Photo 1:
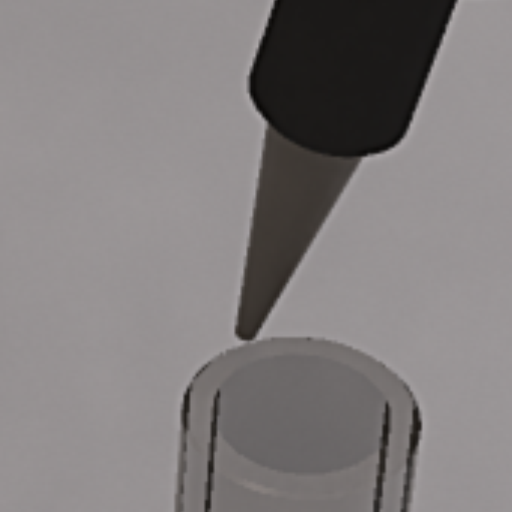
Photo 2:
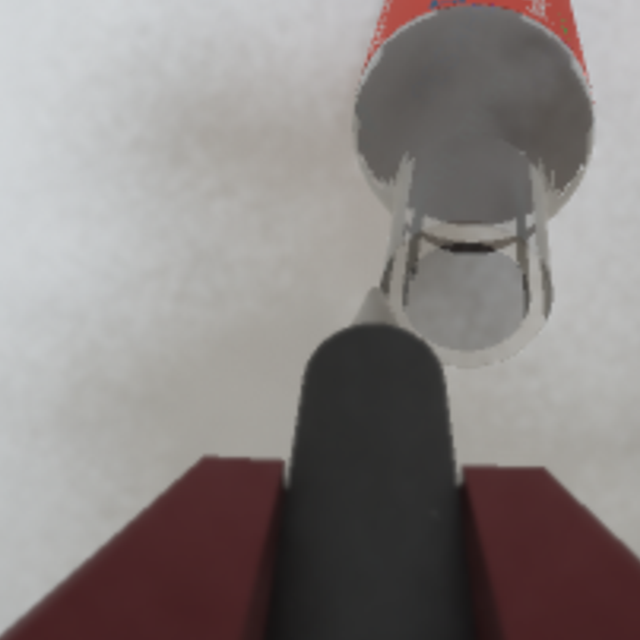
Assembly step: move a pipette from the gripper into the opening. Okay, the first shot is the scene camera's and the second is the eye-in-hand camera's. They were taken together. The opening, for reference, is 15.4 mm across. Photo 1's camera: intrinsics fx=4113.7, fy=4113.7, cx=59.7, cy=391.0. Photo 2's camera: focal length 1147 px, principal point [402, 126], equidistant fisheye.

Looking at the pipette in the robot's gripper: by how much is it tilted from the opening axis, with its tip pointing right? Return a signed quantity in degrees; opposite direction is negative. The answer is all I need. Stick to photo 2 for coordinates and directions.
-4
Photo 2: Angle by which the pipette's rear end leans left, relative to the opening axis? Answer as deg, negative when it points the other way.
-4
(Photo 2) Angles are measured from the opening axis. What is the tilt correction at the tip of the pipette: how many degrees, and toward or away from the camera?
11° toward the camera
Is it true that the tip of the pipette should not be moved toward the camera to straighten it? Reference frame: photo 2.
No
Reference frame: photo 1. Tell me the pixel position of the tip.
[245, 333]
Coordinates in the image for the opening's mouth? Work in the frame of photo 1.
[301, 413]
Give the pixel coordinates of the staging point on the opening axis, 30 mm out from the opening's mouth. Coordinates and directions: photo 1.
[328, 142]
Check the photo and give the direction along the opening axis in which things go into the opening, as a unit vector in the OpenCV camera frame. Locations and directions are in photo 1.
[-0.03, 0.74, 0.67]
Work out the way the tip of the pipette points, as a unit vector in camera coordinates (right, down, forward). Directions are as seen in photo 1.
[-0.23, 0.72, 0.65]
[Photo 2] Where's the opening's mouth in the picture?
[466, 298]
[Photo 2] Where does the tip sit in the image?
[375, 294]
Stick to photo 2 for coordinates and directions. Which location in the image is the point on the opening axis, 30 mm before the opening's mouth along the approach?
[458, 454]
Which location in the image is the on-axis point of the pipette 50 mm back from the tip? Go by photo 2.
[372, 511]
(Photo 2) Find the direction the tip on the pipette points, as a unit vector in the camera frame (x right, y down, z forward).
[-0.02, -0.21, 0.98]
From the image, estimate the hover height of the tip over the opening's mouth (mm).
0.3 mm
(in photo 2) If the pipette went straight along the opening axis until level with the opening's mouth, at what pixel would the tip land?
[375, 293]
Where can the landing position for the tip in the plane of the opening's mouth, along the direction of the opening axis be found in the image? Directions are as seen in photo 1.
[244, 336]
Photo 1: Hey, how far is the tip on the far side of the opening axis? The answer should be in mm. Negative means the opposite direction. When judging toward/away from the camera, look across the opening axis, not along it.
9.3
